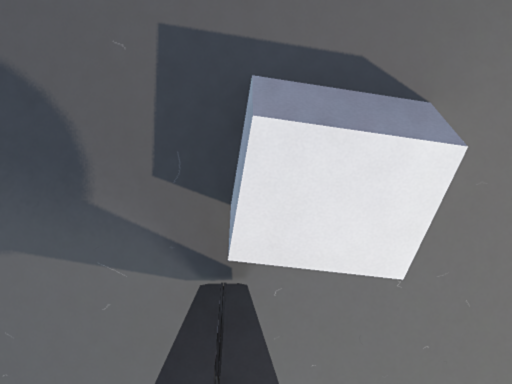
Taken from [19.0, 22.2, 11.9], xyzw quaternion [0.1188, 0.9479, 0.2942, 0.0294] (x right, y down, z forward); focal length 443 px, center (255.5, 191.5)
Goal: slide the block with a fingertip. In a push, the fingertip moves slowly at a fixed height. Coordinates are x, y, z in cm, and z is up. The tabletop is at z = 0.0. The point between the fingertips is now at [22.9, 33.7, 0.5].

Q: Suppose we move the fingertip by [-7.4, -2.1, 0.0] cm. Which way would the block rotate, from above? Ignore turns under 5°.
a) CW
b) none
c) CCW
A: c

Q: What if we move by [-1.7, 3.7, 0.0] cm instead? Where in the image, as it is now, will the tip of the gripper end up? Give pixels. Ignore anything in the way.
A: [290, 341]
